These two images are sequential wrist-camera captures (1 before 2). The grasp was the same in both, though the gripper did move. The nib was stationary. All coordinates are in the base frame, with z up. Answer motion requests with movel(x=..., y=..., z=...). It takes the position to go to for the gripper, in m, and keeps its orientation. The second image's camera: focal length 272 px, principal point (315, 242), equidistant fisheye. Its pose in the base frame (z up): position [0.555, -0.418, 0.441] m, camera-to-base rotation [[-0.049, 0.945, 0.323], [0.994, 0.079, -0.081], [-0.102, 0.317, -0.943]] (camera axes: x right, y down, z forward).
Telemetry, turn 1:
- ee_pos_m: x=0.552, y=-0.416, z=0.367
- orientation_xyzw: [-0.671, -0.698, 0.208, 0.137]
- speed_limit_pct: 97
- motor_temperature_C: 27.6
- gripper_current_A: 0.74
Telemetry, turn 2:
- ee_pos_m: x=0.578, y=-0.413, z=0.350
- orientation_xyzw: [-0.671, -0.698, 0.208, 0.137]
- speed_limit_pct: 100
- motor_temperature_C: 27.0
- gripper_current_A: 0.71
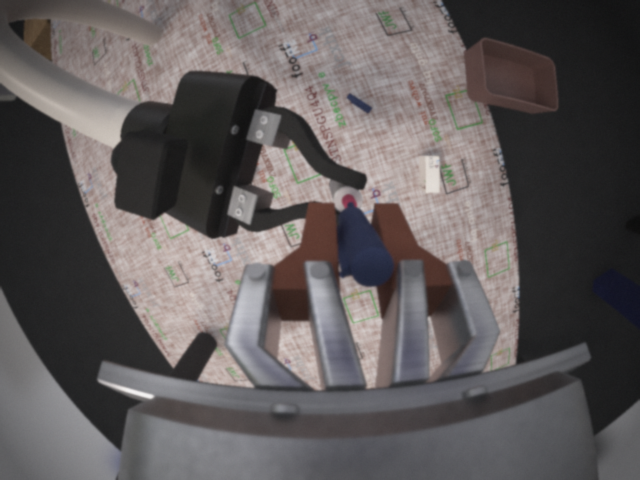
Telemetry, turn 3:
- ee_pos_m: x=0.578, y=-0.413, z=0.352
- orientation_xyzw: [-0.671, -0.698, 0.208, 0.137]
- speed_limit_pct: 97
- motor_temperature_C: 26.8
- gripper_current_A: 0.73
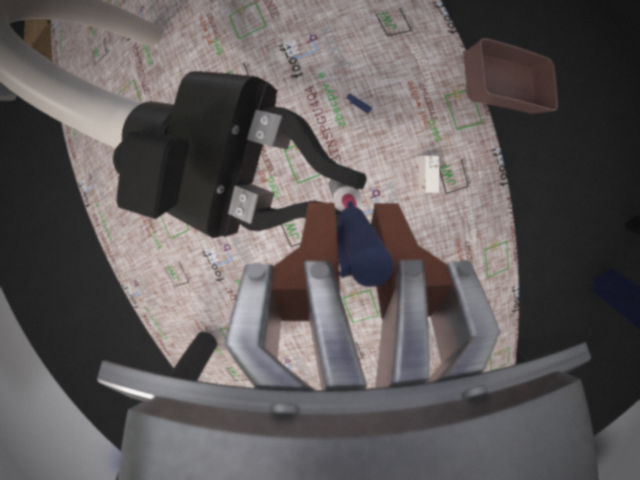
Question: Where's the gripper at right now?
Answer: x=0.578, y=-0.413, z=0.352
